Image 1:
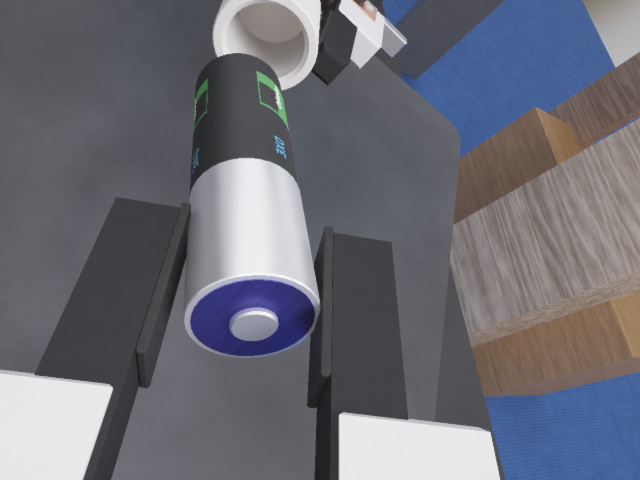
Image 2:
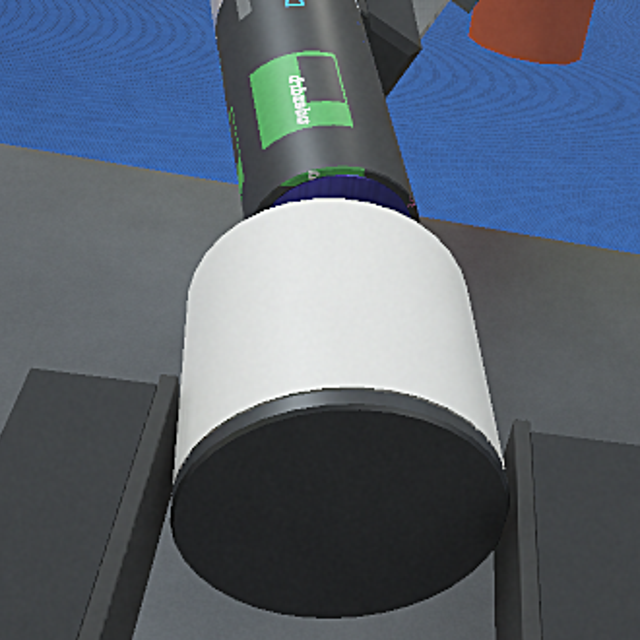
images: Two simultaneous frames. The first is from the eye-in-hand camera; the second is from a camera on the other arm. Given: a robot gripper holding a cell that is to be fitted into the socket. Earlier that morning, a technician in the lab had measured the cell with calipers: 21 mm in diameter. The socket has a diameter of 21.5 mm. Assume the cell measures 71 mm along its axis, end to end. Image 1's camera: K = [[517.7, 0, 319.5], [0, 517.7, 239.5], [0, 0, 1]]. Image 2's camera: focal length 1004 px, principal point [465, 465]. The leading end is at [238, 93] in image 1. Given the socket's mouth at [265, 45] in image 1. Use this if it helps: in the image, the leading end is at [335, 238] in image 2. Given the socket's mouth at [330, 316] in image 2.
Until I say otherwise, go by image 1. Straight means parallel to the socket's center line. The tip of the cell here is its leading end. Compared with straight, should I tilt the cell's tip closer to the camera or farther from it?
Closer to the camera.
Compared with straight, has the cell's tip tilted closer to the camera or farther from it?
Farther from the camera.
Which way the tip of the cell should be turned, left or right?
It should be turned to the right.
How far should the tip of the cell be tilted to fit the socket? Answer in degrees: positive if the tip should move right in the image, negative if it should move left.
+9°
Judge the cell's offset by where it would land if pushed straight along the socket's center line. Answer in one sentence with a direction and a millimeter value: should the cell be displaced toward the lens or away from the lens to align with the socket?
It should be displaced 3.9 mm toward the lens.
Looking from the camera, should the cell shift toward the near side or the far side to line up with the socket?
Near side
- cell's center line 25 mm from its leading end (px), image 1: [242, 151]
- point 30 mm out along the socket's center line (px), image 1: [252, 103]
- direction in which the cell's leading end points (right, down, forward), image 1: [-0.14, -0.70, 0.70]
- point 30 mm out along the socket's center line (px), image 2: [320, 159]
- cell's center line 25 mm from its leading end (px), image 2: [306, 109]
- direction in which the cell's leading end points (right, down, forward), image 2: [0.22, 0.82, -0.53]
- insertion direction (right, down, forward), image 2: [0.13, 0.74, -0.66]
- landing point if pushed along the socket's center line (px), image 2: [344, 353]
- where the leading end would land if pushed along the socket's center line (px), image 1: [249, 54]
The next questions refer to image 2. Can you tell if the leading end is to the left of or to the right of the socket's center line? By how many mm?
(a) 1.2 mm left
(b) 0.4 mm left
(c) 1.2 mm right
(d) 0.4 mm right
c
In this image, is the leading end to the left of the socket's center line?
no
